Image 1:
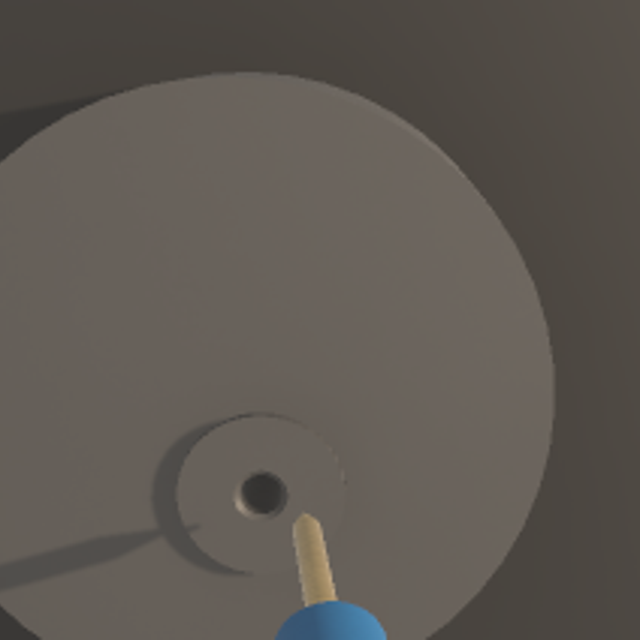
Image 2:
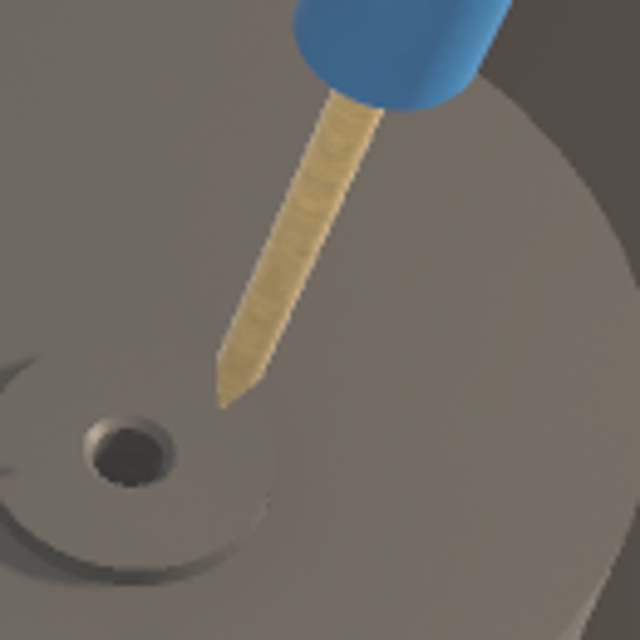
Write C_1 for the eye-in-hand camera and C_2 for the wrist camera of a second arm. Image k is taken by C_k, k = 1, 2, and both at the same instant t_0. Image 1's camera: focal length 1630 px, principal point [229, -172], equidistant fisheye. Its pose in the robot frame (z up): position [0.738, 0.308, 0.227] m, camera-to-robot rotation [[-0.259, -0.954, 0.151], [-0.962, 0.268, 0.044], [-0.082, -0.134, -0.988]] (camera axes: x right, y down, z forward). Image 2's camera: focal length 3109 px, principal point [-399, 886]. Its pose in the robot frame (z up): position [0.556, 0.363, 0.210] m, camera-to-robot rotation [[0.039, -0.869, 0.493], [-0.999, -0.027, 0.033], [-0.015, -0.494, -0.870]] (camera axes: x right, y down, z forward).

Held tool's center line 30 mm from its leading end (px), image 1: [323, 619]

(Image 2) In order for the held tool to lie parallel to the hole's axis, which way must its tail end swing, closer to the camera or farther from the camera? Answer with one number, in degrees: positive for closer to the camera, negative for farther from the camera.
-4.1

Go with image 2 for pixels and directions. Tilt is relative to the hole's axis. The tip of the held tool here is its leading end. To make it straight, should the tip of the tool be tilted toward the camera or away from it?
The tip should be tilted 4.1° toward the camera.
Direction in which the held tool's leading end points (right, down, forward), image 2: [-0.06, 0.41, 0.91]
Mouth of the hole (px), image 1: [260, 496]
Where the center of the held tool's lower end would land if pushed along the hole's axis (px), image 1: [306, 498]
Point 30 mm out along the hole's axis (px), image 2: [195, 147]
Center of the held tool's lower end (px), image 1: [303, 514]
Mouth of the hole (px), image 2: [129, 451]
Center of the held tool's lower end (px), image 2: [222, 405]
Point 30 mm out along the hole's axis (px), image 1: [241, 574]
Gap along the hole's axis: 7.2 mm
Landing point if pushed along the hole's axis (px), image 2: [205, 471]
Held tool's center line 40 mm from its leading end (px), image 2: [399, 6]
